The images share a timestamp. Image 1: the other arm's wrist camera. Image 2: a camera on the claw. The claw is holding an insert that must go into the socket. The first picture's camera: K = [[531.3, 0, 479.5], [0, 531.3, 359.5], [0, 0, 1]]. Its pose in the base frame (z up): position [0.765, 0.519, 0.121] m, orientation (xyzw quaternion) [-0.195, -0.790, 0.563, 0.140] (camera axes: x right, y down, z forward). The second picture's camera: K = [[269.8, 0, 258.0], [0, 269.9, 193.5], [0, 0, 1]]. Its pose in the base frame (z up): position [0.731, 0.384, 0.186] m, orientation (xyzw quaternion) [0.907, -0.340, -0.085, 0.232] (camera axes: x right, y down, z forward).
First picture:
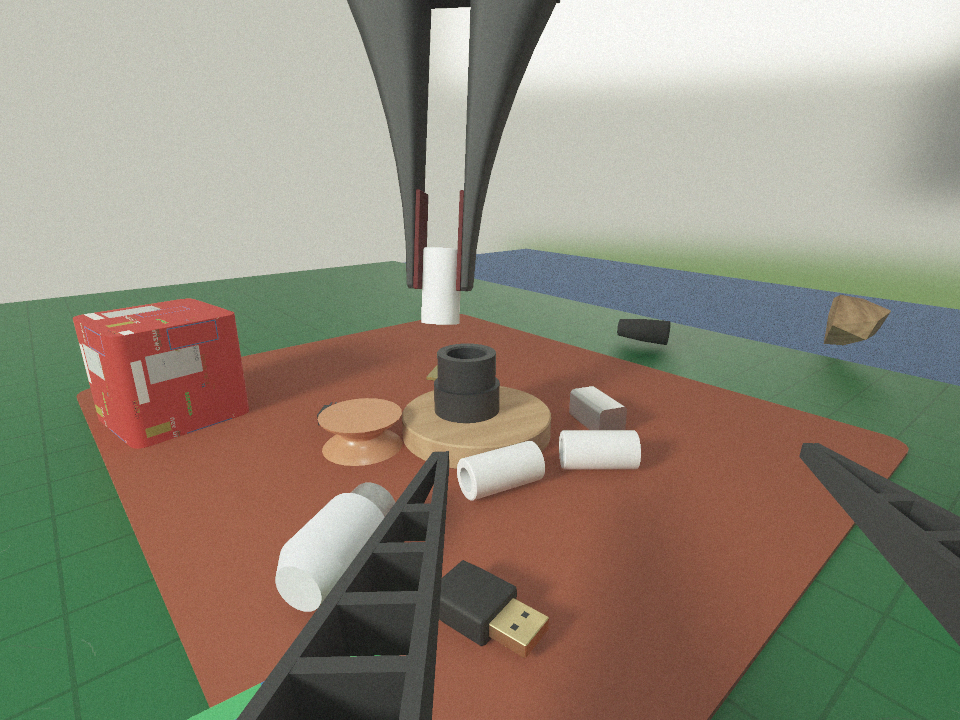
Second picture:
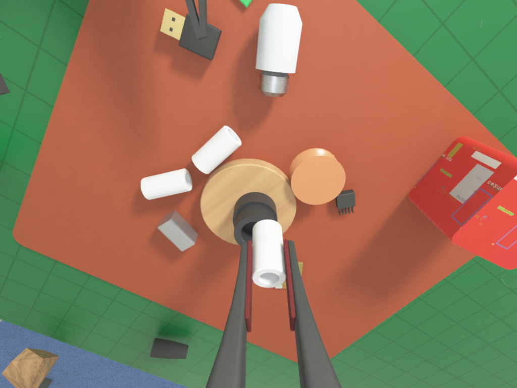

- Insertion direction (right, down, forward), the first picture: [0.00, 0.95, 0.33]

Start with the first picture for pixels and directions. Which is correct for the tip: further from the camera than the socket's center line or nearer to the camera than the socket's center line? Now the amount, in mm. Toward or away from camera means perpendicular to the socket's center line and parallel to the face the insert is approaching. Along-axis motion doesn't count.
14 mm nearer

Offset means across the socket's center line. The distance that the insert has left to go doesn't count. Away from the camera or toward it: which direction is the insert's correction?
Away from the camera.
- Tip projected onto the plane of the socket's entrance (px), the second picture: (266, 212)
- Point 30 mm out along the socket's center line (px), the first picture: (466, 290)
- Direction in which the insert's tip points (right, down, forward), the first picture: [-0.05, 0.99, 0.15]
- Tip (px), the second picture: (267, 229)
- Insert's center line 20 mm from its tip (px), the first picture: (441, 276)

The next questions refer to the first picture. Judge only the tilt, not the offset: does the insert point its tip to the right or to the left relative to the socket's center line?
Left

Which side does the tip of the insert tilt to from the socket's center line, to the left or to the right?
Left
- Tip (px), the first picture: (440, 322)
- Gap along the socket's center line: 18 mm
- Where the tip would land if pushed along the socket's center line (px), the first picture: (441, 362)
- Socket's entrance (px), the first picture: (466, 352)
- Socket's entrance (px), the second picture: (254, 234)
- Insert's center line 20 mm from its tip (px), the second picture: (268, 258)

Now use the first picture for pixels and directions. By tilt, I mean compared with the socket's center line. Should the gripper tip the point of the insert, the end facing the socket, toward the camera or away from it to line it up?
Away from it

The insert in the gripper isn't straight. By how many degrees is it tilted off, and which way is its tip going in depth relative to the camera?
10°, tip toward the camera
